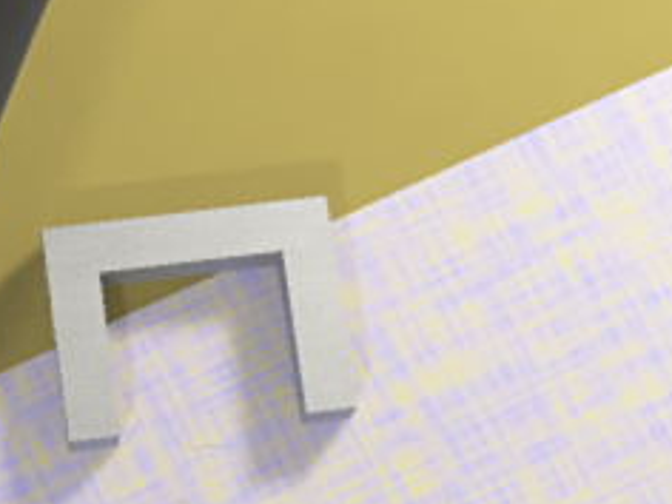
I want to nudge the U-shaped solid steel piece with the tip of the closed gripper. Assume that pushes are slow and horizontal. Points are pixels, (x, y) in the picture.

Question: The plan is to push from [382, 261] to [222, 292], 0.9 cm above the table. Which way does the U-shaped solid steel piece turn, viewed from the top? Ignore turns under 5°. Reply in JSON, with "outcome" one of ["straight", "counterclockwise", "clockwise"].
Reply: {"outcome": "straight"}
